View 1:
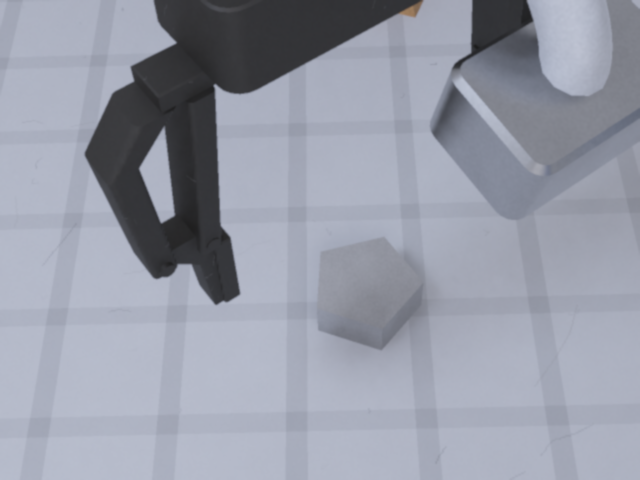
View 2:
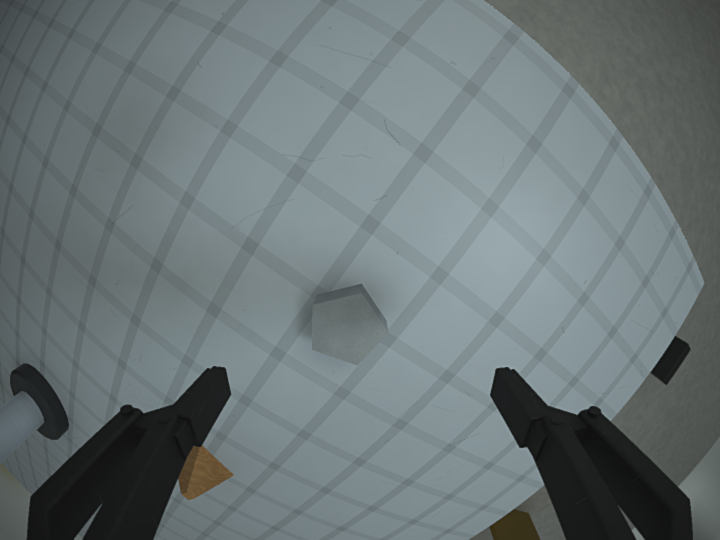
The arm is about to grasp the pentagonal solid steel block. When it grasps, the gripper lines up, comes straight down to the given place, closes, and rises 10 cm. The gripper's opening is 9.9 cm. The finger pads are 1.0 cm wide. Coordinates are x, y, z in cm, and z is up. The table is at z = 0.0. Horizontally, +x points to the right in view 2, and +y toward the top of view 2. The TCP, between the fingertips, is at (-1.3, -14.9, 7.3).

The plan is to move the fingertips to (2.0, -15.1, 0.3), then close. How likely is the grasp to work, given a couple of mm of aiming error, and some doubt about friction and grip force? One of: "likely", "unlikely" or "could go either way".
unlikely

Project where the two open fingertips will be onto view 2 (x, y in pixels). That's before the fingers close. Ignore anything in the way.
(331, 318) and (499, 315)

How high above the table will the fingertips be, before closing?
0.3 cm

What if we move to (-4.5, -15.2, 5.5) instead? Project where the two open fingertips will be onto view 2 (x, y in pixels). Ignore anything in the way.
(183, 358) and (404, 368)

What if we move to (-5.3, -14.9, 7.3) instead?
(147, 370) and (388, 388)

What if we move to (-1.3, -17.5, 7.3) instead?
(242, 432) and (480, 432)

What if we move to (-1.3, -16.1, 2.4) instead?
(266, 349) and (455, 350)

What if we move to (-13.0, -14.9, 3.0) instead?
(94, 319) and (226, 331)

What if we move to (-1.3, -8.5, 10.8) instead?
(142, 219) and (579, 220)

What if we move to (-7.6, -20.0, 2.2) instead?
(183, 394) and (337, 408)

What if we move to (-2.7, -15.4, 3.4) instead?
(233, 345) and (434, 349)
